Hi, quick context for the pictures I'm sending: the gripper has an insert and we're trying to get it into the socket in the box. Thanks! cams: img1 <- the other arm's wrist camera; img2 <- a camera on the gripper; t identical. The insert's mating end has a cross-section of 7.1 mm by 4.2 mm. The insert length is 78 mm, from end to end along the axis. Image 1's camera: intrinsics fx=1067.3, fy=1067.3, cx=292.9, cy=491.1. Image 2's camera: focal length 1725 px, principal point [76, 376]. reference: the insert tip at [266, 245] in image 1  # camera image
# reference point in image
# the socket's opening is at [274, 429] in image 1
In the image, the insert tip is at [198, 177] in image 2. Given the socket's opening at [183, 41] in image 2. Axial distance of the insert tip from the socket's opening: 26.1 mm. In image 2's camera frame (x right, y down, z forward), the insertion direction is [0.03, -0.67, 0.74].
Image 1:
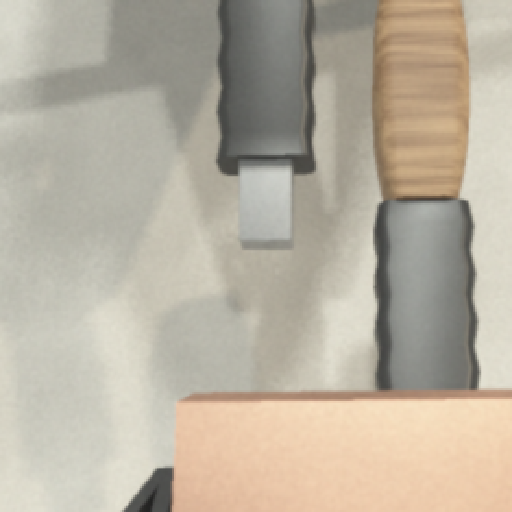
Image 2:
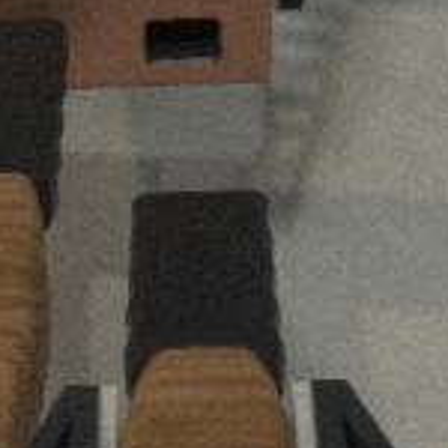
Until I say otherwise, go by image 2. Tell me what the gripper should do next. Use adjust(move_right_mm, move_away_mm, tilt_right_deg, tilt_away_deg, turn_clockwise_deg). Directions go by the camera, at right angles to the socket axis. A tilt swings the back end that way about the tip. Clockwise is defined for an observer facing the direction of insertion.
adjust(-1.3, -0.2, 0, 11, 0)
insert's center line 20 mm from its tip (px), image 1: [267, 100]
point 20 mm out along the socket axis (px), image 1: [275, 286]
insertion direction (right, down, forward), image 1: [-0.01, 0.97, -0.25]
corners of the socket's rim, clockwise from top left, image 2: [146, 22], [218, 20], [218, 59], [148, 62]
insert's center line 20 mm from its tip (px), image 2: [201, 268]
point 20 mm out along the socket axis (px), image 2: [185, 141]
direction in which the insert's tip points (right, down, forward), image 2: [0.05, -0.52, 0.85]
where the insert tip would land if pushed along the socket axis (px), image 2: [194, 42]
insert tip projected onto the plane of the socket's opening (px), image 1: [264, 430]
